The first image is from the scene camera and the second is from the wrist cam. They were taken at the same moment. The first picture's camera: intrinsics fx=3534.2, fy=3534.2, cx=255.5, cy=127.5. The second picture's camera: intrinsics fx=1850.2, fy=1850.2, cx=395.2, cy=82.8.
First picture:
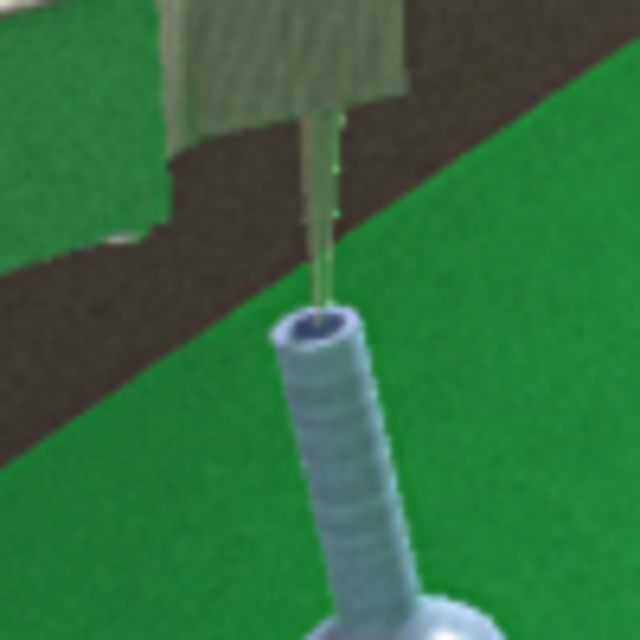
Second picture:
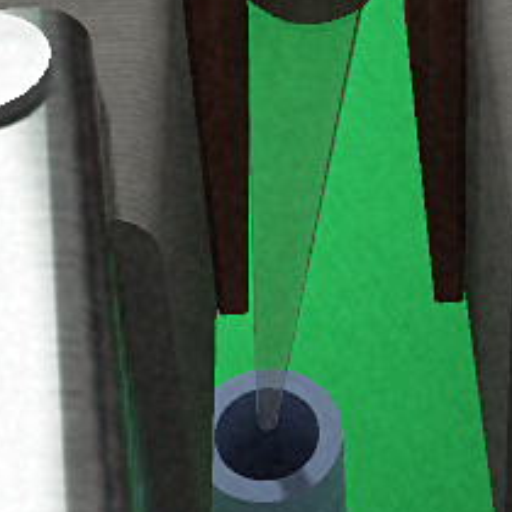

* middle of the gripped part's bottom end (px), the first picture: (321, 322)
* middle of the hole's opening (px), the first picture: (316, 326)
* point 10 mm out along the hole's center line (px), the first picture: (295, 236)
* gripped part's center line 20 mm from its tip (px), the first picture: (318, 140)
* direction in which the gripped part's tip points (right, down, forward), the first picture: [0.02, 0.90, 0.44]
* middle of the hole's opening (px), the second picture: (267, 433)
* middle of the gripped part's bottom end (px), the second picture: (266, 422)
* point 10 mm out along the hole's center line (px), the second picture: (255, 340)
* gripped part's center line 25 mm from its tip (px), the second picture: (294, 100)
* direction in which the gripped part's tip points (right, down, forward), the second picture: [-0.10, 0.76, 0.64]
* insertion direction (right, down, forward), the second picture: [0.01, 0.65, 0.76]
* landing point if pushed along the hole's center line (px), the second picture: (267, 424)
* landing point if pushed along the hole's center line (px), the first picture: (321, 324)
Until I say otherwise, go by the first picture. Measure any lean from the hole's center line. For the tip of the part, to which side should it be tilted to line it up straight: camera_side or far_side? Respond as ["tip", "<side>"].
["tip", "camera_side"]
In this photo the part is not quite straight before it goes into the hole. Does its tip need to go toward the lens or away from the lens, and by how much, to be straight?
Toward the lens, 4°
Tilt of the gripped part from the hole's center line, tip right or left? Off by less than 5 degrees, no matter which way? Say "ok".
left
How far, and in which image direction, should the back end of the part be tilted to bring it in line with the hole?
10° to the left
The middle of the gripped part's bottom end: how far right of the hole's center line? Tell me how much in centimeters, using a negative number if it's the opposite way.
0.06
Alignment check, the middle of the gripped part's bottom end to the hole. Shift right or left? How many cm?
left, 0.06 cm
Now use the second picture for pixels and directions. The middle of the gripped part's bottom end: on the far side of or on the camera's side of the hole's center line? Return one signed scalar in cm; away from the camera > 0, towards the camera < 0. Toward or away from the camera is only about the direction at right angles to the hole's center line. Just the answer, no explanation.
0.06
